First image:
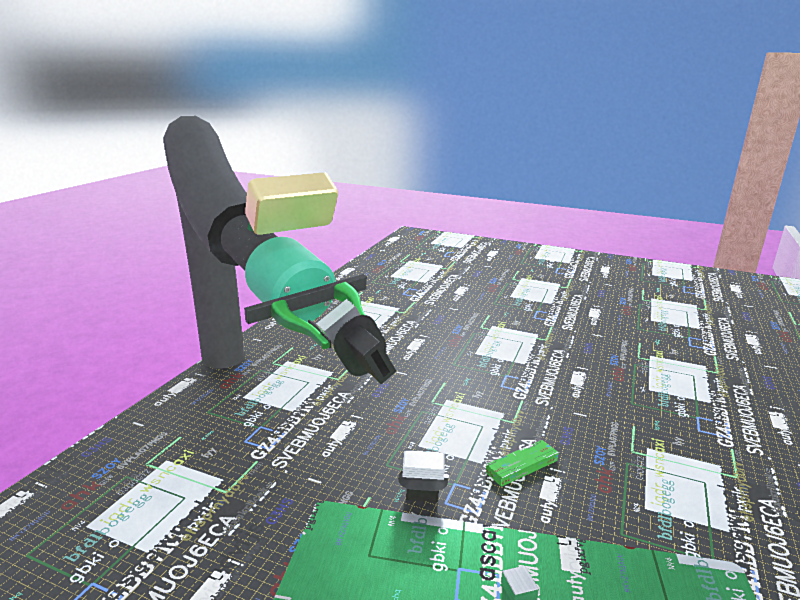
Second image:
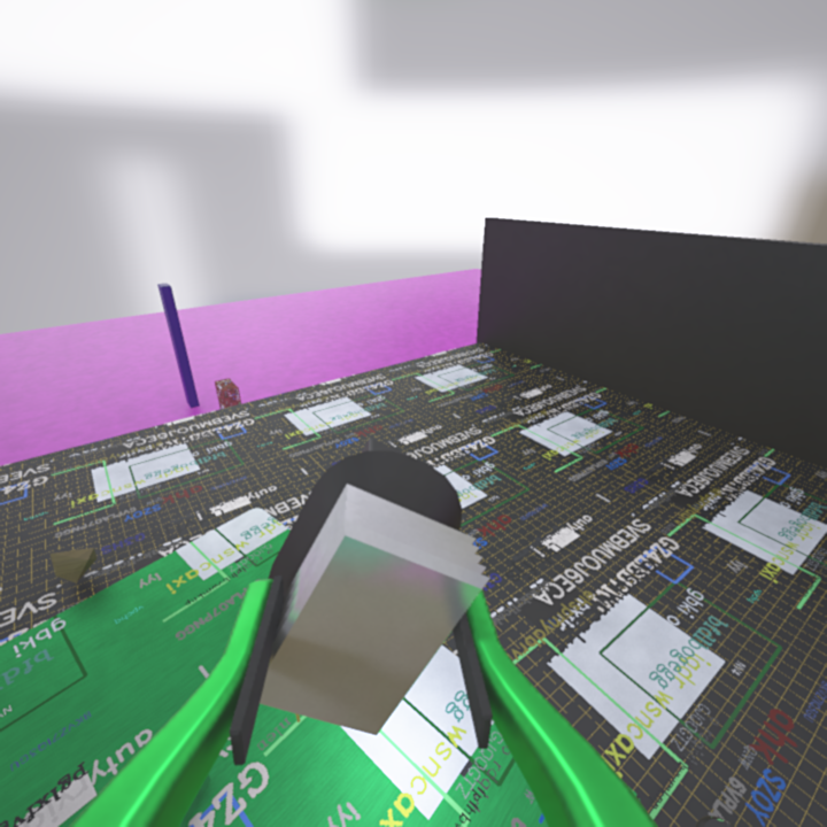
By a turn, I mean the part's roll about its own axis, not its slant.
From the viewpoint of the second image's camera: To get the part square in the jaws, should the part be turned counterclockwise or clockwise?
Counterclockwise
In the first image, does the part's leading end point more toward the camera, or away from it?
Toward
